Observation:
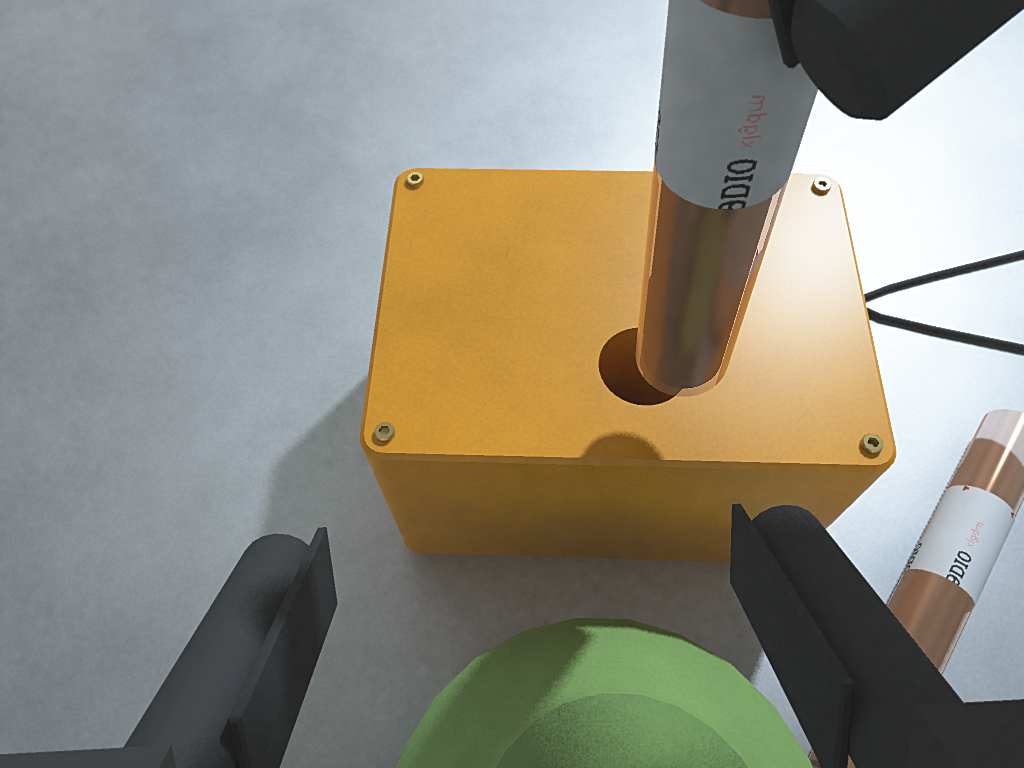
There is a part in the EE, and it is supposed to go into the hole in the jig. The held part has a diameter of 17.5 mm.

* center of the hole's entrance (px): (643, 365)
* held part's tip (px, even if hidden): (681, 357)
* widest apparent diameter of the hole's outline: 91 px
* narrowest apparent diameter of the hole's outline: 77 px
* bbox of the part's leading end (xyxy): [640, 322, 723, 394]
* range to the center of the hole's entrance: 17.5 cm
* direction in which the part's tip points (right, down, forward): [0.09, 0.44, 0.90]
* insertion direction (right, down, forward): [0.02, 0.48, 0.88]
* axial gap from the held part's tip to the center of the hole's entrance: 17.4 mm
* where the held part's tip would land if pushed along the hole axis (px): (667, 399)

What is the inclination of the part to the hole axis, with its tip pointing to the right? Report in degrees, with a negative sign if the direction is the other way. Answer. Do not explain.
+3

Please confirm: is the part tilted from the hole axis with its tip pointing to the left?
no

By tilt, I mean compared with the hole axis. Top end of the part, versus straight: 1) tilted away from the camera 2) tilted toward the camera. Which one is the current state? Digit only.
2

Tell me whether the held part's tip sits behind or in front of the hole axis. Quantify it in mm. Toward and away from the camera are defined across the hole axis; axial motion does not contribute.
in front, 6.3 mm

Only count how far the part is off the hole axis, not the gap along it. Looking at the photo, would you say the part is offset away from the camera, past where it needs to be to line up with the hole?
No
